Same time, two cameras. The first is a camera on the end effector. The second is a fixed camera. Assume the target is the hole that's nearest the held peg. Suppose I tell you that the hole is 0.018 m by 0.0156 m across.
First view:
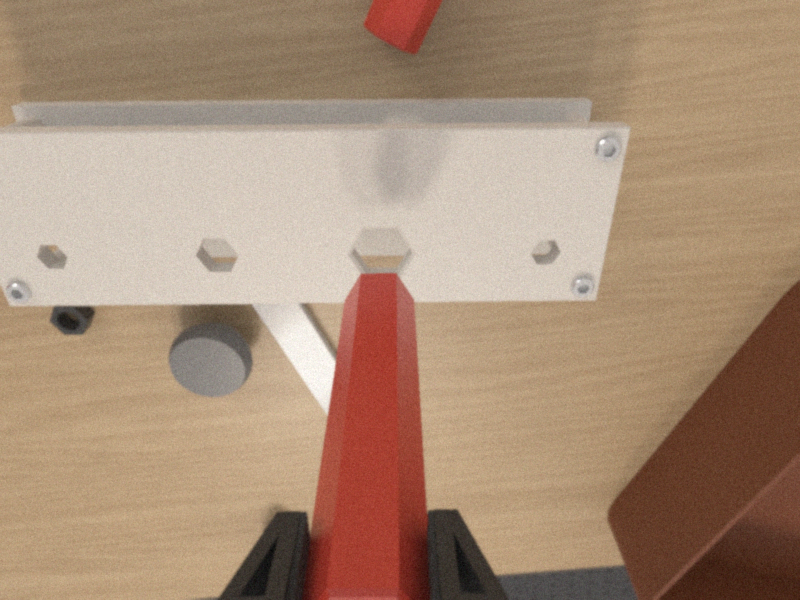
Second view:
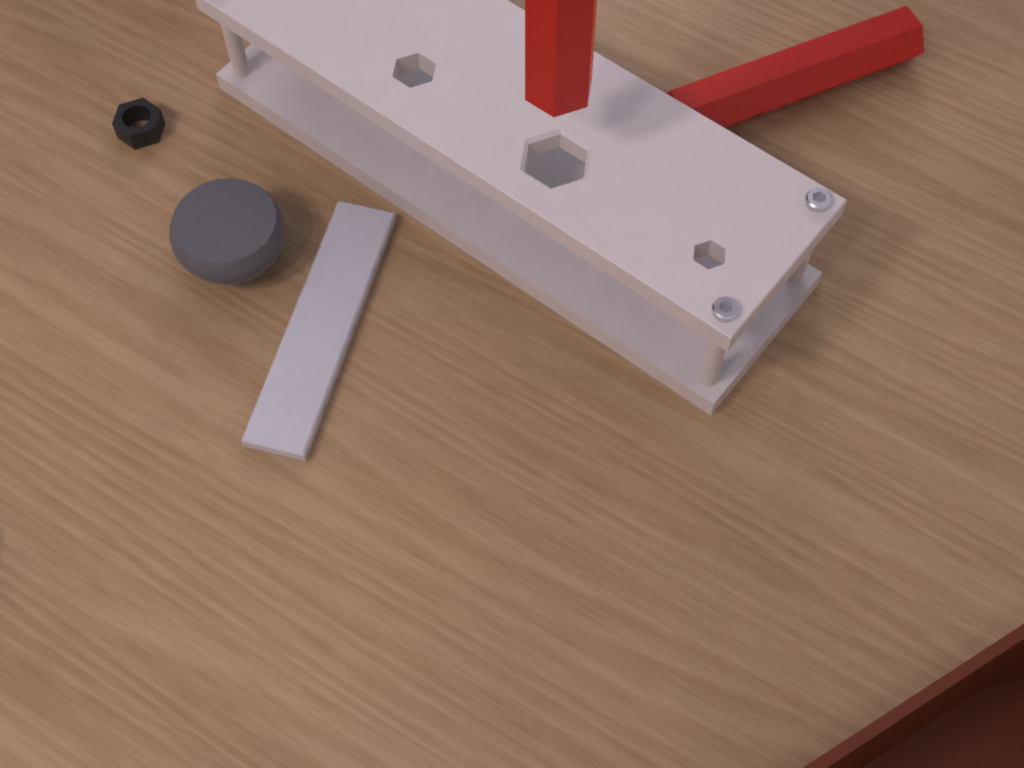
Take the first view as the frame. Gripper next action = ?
It's lined up and straight, so guide it straight in.
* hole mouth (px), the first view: [381, 254]
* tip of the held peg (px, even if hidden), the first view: [379, 298]
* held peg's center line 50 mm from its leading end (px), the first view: [373, 442]
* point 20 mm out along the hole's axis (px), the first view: [380, 287]
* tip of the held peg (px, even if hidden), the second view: [558, 91]
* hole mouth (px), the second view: [555, 158]
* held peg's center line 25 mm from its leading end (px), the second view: [561, 18]
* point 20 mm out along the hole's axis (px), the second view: [558, 107]
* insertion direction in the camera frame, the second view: [0.00, 0.49, 0.87]
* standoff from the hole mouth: 25.9 mm
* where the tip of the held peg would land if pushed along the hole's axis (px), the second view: [555, 158]
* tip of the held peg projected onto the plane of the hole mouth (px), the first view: [381, 253]
